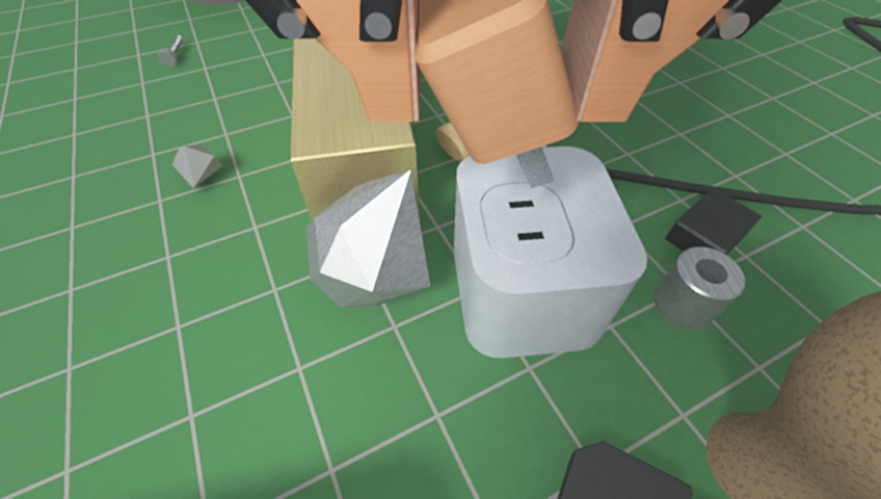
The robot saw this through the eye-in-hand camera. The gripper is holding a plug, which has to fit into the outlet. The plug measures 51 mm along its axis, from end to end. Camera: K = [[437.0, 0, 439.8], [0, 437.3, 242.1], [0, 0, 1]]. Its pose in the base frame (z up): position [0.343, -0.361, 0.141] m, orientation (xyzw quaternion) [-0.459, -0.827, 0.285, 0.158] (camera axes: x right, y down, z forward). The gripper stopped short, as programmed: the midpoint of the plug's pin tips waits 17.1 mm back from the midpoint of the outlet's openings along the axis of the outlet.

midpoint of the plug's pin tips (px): (539, 166)
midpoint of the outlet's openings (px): (525, 219)
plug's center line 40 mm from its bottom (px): (489, 44)
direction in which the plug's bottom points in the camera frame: [0.43, 0.50, 0.75]
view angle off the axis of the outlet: 42.2°
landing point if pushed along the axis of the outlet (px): (529, 208)
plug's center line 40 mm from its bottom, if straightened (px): (573, 18)
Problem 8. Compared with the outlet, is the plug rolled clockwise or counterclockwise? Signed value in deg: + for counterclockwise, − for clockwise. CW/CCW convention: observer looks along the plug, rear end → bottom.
-5.8
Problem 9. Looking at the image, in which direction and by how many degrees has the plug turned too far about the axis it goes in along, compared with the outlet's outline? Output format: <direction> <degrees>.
clockwise 5.8
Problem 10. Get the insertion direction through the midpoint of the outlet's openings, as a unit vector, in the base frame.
[0.00, 0.00, -1.00]
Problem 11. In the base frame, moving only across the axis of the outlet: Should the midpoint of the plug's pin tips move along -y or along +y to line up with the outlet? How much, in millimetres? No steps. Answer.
+y, 1.1 mm
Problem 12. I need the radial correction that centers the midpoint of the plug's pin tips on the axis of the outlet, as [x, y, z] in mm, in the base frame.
[4.7, 1.1, 0.0]
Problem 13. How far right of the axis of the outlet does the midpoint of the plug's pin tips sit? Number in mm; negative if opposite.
0.2
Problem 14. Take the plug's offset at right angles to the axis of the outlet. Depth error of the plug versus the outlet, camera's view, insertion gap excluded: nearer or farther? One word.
farther
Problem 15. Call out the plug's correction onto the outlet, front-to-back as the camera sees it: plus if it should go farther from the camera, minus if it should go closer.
-4.9 mm
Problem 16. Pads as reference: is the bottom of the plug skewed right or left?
right
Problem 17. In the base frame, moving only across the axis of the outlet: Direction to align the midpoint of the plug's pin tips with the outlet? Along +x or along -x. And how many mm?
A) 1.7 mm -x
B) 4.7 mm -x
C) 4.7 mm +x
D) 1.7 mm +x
C
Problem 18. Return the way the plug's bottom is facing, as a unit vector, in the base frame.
[-0.28, 0.32, -0.90]
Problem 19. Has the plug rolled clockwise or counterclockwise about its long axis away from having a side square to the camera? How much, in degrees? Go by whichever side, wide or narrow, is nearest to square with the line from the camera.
clockwise, 7.8°
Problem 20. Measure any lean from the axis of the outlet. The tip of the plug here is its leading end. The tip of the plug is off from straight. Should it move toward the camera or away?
toward
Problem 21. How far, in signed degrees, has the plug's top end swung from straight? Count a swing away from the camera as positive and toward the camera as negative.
-11.7°
